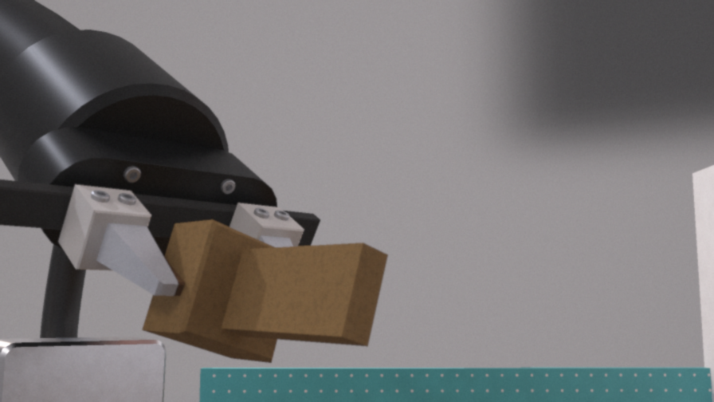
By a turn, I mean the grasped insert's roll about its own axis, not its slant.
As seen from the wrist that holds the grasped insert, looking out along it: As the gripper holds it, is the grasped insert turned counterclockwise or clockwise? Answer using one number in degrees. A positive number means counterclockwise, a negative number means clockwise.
16
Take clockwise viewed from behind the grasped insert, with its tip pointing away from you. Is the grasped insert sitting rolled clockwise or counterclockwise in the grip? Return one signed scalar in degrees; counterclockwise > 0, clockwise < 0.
16
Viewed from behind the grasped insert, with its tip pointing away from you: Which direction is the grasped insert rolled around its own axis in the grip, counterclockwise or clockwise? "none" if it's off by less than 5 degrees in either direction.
counterclockwise
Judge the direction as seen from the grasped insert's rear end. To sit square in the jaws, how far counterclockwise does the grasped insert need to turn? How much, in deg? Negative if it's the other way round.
-16
